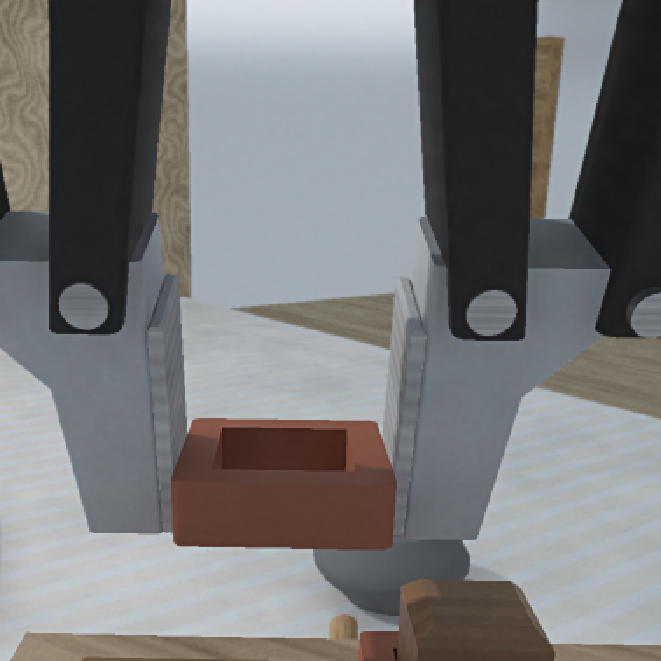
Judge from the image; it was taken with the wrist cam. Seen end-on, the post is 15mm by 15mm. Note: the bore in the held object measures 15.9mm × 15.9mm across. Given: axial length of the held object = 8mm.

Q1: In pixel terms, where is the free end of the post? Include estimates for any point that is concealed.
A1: (474, 601)

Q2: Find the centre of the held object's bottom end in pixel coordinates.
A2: (283, 507)

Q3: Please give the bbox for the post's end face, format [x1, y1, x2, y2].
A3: [420, 579, 534, 625]

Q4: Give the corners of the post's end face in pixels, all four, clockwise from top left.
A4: (420, 579), (510, 580), (534, 625), (434, 623)

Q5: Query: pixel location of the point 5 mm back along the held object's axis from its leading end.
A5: (284, 468)

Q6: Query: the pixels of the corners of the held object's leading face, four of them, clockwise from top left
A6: (194, 472), (373, 475), (394, 551), (171, 547)

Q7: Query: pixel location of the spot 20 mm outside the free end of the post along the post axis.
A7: (490, 437)

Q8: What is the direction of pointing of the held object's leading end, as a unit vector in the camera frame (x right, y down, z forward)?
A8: [-0.01, 0.95, 0.32]

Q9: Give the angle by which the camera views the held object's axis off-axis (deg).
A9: 68 degrees

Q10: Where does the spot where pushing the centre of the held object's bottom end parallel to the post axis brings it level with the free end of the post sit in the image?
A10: (282, 570)

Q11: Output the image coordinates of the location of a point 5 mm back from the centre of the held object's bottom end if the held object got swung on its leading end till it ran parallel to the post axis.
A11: (284, 468)

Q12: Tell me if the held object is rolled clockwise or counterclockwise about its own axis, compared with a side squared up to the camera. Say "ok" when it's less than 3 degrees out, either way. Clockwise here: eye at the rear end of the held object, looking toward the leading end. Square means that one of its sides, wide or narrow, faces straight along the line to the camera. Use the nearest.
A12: ok

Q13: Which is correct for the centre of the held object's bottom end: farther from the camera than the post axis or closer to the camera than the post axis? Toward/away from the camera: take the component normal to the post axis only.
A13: farther

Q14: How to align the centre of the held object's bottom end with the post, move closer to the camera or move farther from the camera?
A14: closer

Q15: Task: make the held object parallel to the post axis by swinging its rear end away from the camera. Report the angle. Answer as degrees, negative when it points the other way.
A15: 0
